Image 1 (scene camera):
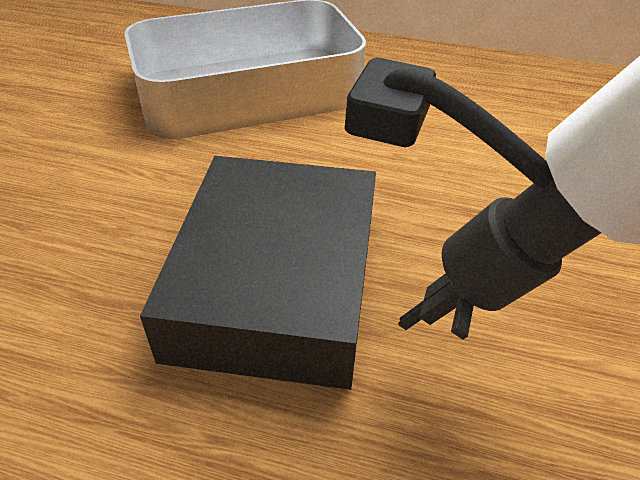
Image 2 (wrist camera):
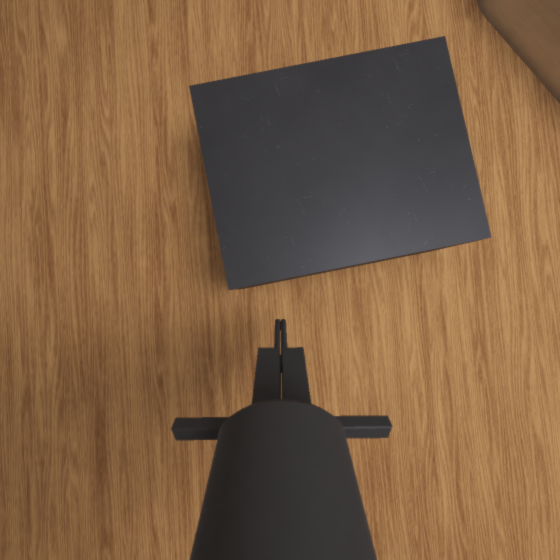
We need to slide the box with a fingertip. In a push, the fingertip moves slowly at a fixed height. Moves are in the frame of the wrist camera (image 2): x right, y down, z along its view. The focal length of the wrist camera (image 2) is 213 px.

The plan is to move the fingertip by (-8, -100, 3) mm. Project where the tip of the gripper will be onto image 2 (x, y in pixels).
(271, 205)

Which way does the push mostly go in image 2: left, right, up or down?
up

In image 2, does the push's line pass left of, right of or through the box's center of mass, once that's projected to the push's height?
Left of it

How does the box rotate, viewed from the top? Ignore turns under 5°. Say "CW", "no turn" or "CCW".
CW

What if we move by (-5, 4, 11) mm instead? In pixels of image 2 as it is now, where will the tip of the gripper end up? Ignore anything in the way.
(275, 325)

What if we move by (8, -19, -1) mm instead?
(289, 301)

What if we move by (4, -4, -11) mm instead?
(286, 321)

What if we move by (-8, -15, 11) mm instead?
(271, 303)
